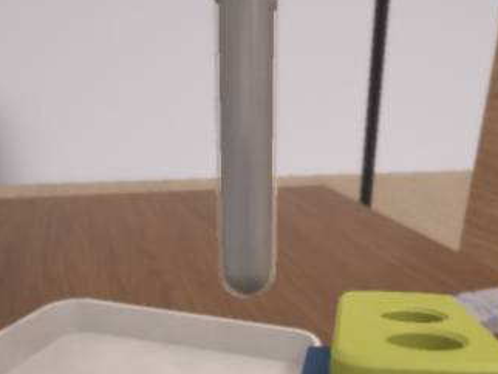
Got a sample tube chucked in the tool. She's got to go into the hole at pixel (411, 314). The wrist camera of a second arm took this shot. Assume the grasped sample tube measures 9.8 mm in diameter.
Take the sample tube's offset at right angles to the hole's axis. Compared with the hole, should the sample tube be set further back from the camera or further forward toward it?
Further forward

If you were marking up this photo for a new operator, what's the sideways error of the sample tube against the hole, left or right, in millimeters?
Left, 28 mm

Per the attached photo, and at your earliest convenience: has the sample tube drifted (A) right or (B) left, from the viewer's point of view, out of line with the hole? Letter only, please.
B
